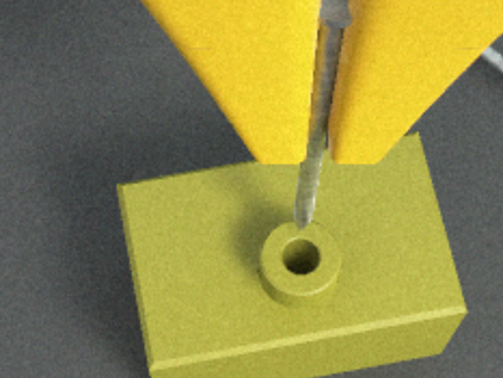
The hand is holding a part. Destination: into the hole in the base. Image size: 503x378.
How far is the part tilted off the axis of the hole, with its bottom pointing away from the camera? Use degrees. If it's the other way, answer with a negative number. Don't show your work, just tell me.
-4
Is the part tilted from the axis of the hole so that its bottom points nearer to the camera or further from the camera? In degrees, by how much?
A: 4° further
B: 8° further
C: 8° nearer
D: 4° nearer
D
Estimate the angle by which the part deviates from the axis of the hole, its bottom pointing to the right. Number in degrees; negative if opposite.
0
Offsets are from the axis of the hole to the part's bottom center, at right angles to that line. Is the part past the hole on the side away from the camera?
Yes
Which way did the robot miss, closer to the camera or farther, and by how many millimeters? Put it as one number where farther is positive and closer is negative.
+4.1 mm
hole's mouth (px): (300, 256)
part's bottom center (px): (300, 230)
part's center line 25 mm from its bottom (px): (314, 140)
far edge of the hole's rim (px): (303, 238)
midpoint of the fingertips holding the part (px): (316, 131)
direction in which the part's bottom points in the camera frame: [-0.01, 0.34, 0.94]
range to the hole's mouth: 15.7 cm
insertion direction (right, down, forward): [0.00, 0.29, 0.96]
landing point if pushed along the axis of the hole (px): (300, 230)
